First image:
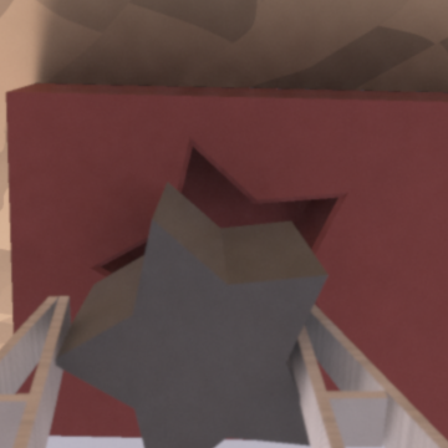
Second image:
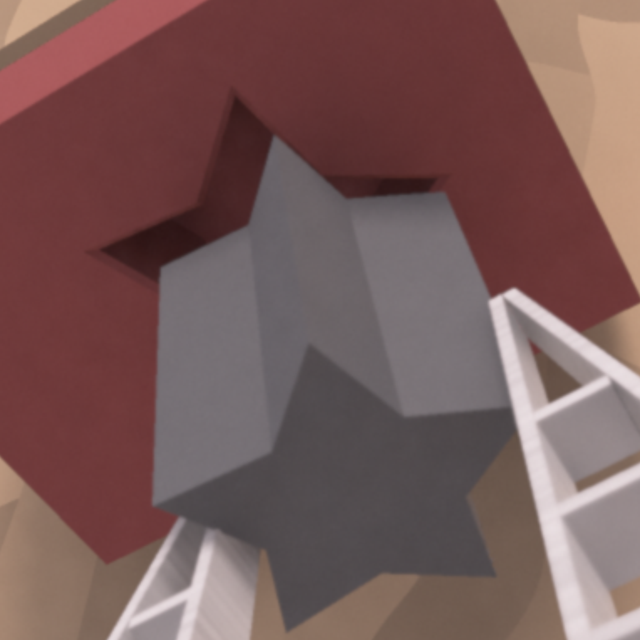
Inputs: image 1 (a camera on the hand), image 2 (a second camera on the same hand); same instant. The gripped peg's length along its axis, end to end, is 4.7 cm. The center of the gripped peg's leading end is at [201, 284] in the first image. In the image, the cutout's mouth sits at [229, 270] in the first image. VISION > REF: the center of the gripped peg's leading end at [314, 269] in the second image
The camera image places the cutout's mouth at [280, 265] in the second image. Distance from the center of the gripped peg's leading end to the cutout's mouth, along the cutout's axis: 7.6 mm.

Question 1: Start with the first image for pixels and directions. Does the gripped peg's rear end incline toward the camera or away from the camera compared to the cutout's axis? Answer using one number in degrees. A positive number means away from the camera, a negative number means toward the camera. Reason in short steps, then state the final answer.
If it were straight, the gripped peg would be seen about 17° from end-on
It's seen about 13° from end-on
Its rear end leans 17 - 13 = 4° toward the camera, so its leading end points away from the camera
Final answer: -4

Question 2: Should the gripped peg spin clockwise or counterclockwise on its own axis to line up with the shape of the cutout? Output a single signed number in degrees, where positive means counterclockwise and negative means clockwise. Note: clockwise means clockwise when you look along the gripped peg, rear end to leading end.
-2
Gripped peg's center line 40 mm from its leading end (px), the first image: [201, 347]
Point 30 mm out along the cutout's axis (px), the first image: [241, 319]
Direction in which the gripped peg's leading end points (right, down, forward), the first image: [0.04, -0.20, 0.98]
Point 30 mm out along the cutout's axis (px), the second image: [283, 383]
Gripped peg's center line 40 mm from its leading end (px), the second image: [350, 457]
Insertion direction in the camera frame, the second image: [-0.08, -0.52, 0.85]
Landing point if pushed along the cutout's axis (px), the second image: [312, 243]
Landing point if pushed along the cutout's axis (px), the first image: [200, 273]
